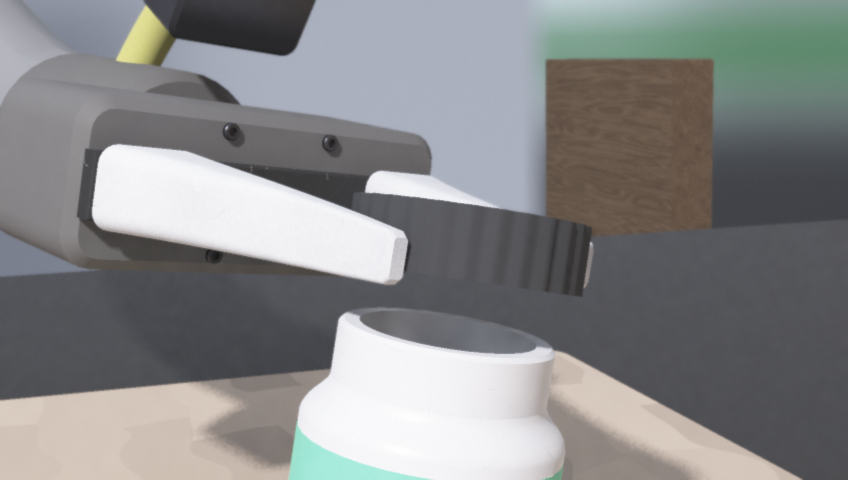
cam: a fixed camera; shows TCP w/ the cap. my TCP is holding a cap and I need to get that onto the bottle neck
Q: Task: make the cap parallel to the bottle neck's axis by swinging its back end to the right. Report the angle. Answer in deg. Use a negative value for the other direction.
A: 0.8
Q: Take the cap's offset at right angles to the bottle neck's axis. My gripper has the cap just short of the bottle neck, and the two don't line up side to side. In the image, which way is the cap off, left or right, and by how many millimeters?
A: Right, 1.5 mm
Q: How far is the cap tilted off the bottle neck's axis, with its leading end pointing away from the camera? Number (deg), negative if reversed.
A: -7.7
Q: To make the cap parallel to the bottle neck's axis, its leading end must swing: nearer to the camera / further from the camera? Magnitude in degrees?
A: 7.7° further
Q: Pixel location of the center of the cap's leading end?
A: (462, 279)
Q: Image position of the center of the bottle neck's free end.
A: (447, 331)
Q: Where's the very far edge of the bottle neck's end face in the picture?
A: (450, 314)
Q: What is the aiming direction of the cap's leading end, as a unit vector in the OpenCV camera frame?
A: [-0.15, 0.99, -0.02]
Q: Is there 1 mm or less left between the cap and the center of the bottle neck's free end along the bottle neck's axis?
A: no
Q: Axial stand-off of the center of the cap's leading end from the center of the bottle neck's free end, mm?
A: 12.7 mm
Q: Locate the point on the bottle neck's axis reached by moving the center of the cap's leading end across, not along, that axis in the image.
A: (456, 278)
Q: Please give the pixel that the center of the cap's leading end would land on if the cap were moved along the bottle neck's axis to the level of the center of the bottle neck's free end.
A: (454, 331)
